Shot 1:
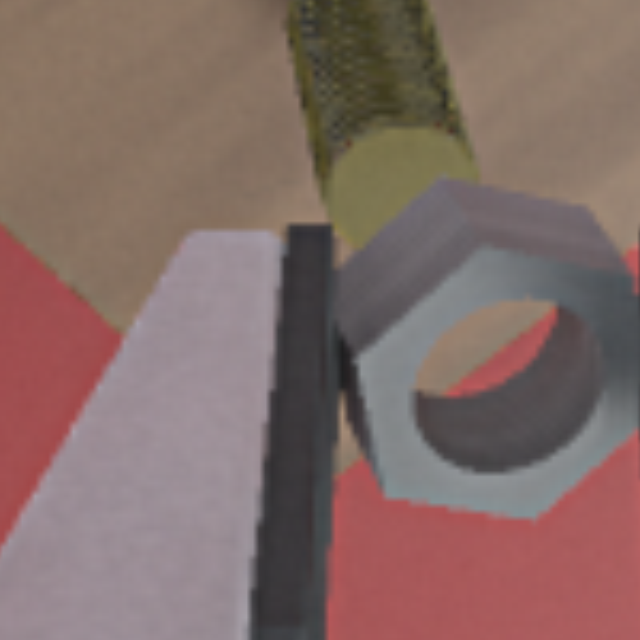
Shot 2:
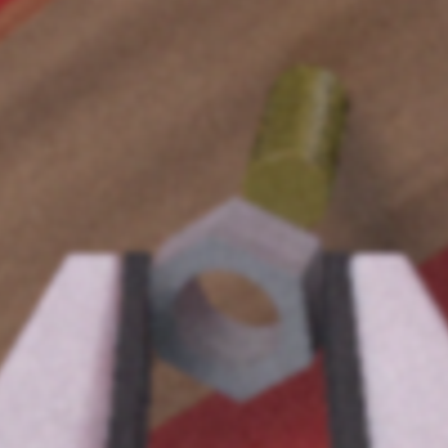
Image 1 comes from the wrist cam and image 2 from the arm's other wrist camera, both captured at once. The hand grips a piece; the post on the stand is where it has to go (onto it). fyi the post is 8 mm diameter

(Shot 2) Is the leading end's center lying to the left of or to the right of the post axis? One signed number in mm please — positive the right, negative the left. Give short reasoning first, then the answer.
Leading end at [251, 279], post at [285, 195]
Gap along the axis ≈ 13.2 mm
Pushed straight on, it lands at [270, 204]
Its miss has a component of 12.5 px to the left
Scale that way ≈ 11.58 px/mm
Offset = 12.5 / 11.58 = 1.1 mm
=> -1.1

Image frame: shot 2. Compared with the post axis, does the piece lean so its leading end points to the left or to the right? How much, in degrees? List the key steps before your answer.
Leading end at [251, 279]
10 mm back along its center line: [214, 340]
If it were straight, that would be at [234, 343]
The difference has a component of 20.1 px to the left
At about 13.15 px/mm, that's 20.1 / 13.15 = 1.5 mm
Its rear end leans asin(1.5 / 10) = 9° that way, so its leading end points to the right
=> right, 9 degrees

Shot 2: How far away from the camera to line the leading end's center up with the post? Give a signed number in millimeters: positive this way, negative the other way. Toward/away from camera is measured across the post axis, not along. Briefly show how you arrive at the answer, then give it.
Shot 2: leading end at [251, 279], post at [285, 195]
Shot 1: leading end at [465, 311], post at [402, 192]
Let g be the gap along the axis, d the offset away from shot 2's camera, and s the offset to the right in shot 2
s ≈ -1.1 mm
In shot 2 it looks 7.2 mm out along the axis: 0.46 g + 0.89 d + 0.01 s = 7.2
In shot 1 it looks 5.9 mm out along the axis: 0.49 g - 0.8 d - 0.35 s = 5.9
Solving: g = 13.3 mm, d = 1.2 mm
=> -1.2

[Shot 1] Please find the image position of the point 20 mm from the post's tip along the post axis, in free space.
[456, 409]

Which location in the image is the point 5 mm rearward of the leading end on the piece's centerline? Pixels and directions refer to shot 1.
[497, 367]

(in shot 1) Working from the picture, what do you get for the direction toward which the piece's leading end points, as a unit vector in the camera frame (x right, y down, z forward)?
[-0.34, -0.55, 0.76]

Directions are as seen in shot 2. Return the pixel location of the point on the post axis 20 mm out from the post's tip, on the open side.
[256, 312]

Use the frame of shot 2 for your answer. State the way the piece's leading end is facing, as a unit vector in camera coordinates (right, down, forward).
[0.23, -0.55, 0.80]

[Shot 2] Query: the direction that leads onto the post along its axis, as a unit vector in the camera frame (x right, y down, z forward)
[0.08, -0.57, 0.82]

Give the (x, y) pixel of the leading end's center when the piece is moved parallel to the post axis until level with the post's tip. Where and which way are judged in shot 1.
[428, 174]
